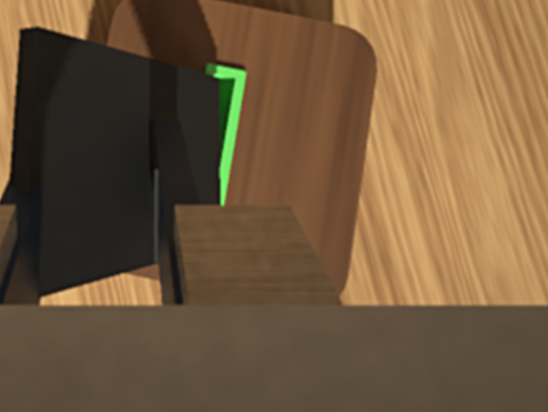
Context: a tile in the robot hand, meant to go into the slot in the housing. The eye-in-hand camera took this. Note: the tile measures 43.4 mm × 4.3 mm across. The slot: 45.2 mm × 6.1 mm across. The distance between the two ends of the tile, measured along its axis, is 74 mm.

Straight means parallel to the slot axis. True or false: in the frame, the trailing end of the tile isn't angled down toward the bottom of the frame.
True

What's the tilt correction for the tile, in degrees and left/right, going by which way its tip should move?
33° left

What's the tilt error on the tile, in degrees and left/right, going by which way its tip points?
33° right

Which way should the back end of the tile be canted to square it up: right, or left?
It should be canted right.

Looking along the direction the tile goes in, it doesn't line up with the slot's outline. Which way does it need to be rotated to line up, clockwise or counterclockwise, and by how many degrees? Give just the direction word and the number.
clockwise 11
